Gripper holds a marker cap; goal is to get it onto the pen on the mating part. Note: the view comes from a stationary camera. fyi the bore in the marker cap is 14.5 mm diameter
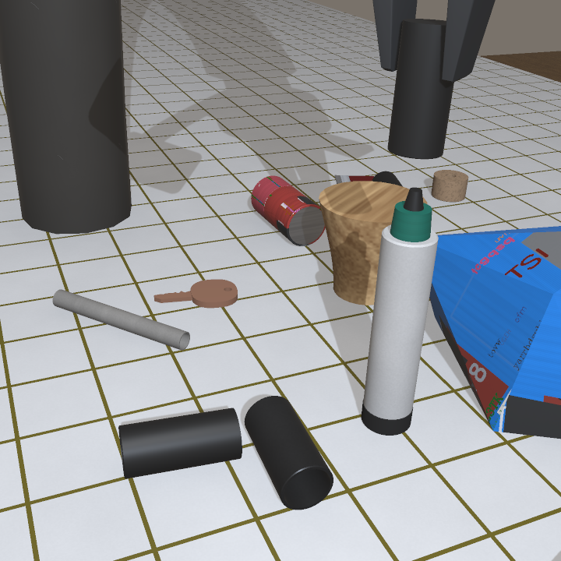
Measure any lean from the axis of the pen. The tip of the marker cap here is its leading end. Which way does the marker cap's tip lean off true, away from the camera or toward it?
Toward
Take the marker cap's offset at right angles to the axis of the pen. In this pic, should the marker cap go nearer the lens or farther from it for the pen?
Nearer
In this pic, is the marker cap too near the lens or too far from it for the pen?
Too far
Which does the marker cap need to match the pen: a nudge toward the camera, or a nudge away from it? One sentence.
It needs a nudge toward the camera.
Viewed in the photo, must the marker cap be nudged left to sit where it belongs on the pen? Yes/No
No
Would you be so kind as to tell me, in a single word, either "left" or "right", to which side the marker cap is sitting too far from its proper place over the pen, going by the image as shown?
left
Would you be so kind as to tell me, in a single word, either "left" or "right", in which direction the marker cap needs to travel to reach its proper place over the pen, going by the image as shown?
right
